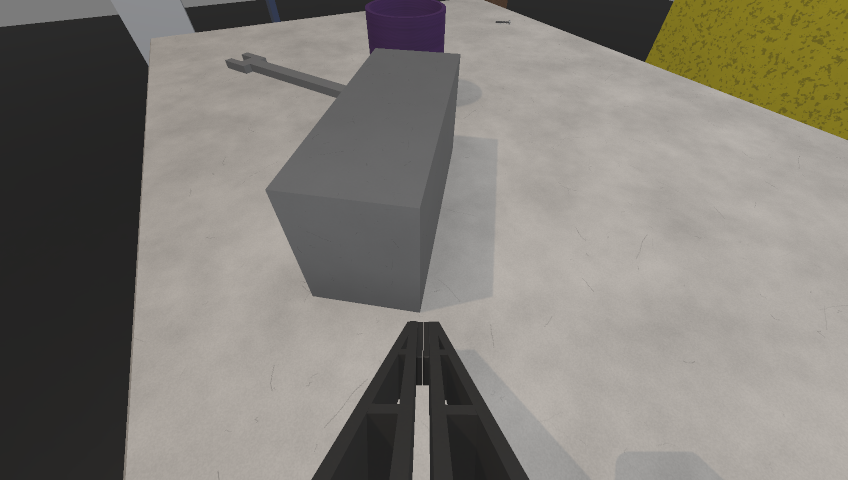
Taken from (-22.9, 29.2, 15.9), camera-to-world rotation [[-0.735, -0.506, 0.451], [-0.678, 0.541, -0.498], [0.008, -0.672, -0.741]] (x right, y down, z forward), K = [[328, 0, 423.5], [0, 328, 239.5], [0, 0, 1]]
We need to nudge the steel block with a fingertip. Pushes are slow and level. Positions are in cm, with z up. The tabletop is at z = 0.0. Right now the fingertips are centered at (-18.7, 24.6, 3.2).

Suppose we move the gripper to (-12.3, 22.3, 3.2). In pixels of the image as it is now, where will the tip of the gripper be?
(364, 228)

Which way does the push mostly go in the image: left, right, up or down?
up

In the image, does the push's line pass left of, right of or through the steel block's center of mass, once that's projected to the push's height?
Left of it

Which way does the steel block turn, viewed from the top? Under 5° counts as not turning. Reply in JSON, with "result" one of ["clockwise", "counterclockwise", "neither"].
{"result": "clockwise"}

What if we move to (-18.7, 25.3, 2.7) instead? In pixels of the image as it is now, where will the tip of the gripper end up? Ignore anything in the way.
(410, 352)

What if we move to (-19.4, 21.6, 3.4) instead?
(479, 295)

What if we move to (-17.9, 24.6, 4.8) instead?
(408, 302)

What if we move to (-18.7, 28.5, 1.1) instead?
(357, 424)

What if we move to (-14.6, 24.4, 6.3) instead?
(350, 229)

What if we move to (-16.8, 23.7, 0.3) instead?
(406, 323)

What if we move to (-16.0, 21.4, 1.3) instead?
(425, 278)
